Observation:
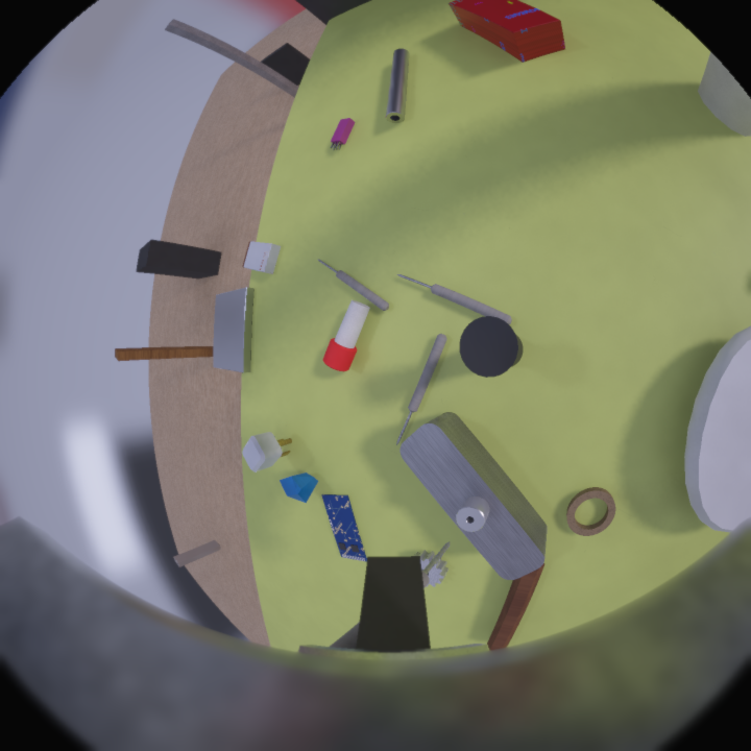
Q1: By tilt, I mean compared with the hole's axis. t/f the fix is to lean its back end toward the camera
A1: false
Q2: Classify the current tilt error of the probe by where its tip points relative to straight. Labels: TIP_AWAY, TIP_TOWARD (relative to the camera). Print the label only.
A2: TIP_AWAY
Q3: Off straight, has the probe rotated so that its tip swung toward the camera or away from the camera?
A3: Away from the camera
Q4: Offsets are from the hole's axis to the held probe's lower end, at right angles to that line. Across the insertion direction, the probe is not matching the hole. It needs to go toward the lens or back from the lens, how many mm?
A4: Back from the lens, 8.1 mm.
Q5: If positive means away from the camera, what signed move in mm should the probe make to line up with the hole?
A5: +8.1 mm
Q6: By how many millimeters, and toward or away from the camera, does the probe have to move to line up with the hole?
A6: 8.1 mm away from the camera.
